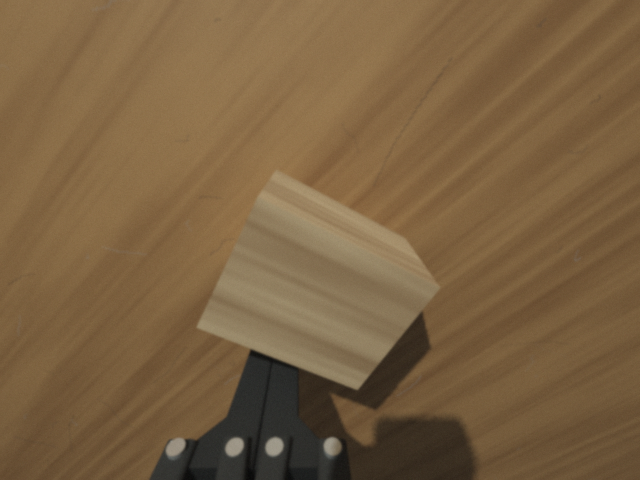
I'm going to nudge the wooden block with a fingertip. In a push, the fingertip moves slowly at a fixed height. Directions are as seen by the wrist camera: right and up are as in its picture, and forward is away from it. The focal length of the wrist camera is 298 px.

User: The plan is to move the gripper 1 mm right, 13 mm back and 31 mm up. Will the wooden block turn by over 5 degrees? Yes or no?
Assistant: Yes

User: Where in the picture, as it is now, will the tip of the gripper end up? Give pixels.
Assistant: (275, 288)

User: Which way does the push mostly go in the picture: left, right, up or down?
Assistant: up
